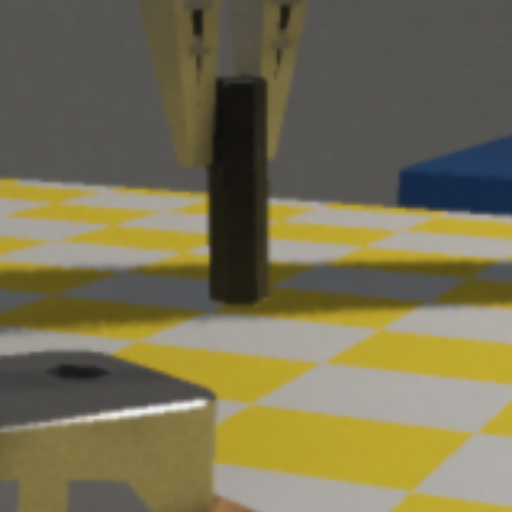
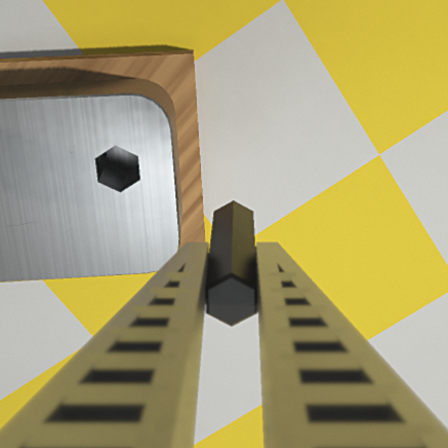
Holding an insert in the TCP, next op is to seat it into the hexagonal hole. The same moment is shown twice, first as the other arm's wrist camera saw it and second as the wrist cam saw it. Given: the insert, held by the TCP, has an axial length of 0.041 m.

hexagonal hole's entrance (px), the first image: [77, 371]
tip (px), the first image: [239, 301]
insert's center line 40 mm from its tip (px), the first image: [235, 84]
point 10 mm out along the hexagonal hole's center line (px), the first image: [78, 318]
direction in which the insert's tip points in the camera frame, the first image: [0.04, 0.97, 0.23]
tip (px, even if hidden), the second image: [233, 220]
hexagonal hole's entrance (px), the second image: [117, 169]
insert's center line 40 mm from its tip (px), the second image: [231, 298]
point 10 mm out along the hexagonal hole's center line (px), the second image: [112, 181]
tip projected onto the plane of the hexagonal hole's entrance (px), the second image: [231, 202]
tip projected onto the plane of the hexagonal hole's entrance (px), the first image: [236, 368]
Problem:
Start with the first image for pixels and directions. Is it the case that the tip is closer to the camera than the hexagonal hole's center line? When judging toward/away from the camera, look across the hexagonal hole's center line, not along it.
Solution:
no
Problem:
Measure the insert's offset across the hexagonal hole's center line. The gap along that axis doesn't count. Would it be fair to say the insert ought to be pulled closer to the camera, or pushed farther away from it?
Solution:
pulled
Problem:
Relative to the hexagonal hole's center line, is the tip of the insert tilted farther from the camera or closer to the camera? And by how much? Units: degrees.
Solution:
farther, 1°
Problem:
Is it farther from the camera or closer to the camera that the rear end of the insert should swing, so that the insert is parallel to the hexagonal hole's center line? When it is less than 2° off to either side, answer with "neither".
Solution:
neither
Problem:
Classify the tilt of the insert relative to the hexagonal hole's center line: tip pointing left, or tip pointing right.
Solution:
right
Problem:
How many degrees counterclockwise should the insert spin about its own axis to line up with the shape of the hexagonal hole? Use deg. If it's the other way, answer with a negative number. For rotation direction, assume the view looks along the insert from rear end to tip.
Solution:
+2
